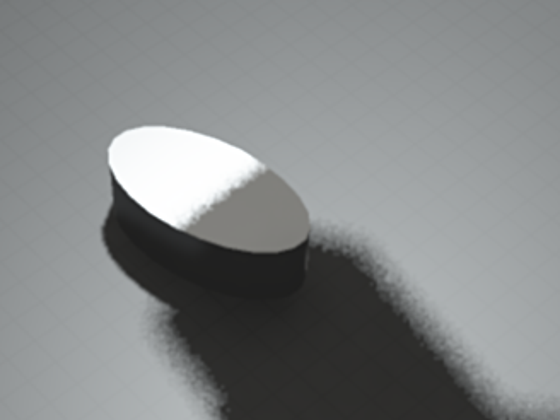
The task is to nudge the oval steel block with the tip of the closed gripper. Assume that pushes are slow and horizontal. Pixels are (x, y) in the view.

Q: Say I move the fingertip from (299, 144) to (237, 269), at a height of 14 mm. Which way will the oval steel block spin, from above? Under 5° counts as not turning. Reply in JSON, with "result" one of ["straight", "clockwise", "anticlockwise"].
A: {"result": "clockwise"}
